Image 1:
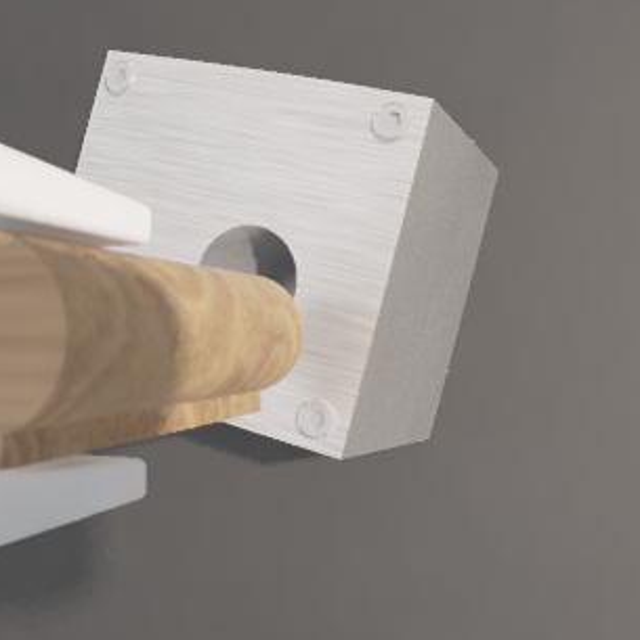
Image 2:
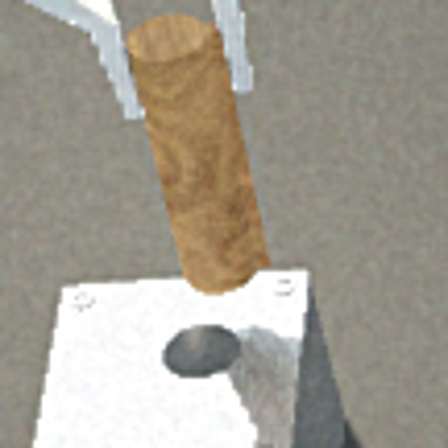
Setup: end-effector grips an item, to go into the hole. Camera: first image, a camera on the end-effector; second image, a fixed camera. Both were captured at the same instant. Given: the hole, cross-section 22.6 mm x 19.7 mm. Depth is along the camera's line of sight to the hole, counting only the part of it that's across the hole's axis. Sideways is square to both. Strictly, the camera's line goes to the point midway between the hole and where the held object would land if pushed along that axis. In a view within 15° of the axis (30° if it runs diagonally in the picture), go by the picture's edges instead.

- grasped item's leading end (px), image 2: (221, 271)

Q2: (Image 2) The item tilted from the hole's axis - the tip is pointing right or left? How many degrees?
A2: left, 3 degrees

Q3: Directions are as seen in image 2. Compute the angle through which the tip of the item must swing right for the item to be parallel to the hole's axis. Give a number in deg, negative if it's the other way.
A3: 3

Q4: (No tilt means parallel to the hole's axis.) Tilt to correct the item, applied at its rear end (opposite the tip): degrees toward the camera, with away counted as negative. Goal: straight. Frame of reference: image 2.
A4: 6°

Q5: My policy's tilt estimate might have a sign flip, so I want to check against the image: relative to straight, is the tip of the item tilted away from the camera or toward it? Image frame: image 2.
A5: The tip is tilted toward the camera.
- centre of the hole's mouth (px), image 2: (200, 351)
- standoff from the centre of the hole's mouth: 17 mm
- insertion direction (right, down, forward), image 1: [0.36, -0.01, 0.93]

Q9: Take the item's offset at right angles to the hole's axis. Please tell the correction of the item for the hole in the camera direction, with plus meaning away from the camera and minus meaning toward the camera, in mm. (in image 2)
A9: -8 mm

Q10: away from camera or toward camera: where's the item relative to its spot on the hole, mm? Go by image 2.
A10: away from camera, 8 mm
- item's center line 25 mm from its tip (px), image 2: (203, 194)
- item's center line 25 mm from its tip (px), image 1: (183, 333)
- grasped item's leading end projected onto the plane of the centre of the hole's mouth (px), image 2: (234, 317)
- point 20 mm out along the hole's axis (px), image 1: (191, 268)
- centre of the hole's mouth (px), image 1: (245, 280)
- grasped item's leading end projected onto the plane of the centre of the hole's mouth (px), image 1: (289, 337)

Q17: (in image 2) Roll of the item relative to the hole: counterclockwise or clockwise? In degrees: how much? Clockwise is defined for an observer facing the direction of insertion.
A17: counterclockwise, 15 degrees
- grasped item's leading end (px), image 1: (246, 333)

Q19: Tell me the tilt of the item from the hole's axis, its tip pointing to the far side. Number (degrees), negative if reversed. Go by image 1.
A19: 6

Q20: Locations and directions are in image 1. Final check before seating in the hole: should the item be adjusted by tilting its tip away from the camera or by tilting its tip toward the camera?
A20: It should be adjusted by tilting its tip 6° toward the camera.
